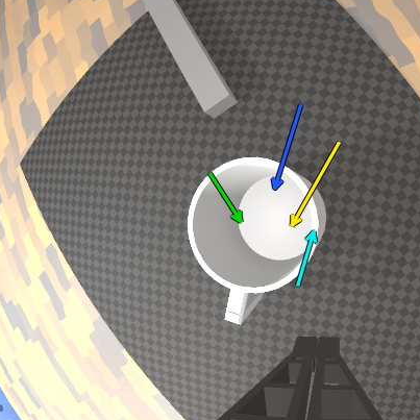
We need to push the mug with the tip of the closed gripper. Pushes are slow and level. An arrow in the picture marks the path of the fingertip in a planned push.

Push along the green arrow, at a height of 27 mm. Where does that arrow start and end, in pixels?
From (210, 173) to (240, 221)

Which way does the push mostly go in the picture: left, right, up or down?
down

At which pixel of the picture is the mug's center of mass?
(267, 228)

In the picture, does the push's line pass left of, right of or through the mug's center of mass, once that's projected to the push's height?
Left of it

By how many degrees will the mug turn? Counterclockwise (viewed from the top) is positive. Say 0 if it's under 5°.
8
